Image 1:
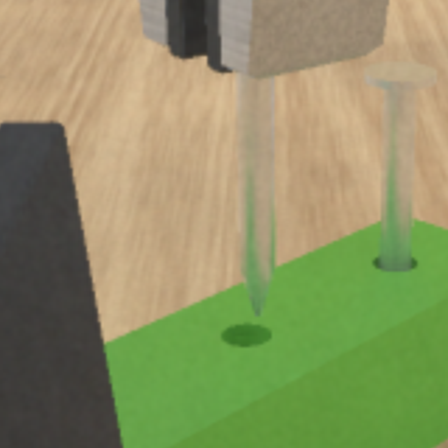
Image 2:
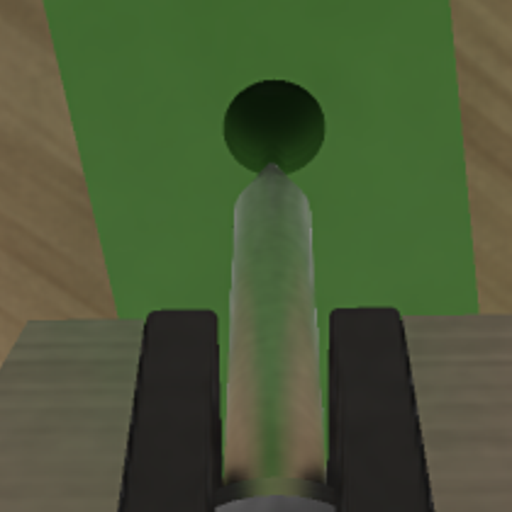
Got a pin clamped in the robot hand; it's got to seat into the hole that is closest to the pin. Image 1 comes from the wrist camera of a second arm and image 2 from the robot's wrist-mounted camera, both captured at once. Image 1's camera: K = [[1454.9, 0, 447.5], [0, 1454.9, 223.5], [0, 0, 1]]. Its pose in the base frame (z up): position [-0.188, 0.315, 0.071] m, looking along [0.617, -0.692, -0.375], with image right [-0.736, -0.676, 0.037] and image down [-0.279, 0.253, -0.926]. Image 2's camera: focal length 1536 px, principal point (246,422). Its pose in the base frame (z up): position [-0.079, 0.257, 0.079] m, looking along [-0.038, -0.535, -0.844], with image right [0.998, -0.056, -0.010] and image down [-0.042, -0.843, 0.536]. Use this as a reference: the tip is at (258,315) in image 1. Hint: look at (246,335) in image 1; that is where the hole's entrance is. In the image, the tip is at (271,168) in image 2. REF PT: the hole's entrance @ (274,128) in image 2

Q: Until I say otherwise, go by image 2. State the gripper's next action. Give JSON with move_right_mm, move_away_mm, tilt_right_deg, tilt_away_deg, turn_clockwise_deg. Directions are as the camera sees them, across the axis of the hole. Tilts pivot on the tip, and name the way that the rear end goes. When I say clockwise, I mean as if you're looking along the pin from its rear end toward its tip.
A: {"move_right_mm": 0.2, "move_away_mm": -1.5, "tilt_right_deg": 0, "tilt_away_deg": 0, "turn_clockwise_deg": 0}
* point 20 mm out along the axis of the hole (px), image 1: (243,156)
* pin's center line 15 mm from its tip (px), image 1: (256,182)
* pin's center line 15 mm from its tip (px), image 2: (273,302)
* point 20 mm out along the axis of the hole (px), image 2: (277,307)
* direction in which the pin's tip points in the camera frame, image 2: [0.01, -0.54, 0.84]
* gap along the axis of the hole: 1.9 mm
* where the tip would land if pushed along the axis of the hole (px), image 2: (271,154)
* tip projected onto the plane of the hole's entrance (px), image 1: (258,331)
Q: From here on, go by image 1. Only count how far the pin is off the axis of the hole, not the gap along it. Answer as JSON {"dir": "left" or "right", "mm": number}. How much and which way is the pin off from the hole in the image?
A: {"dir": "right", "mm": 1.3}
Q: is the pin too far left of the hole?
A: no
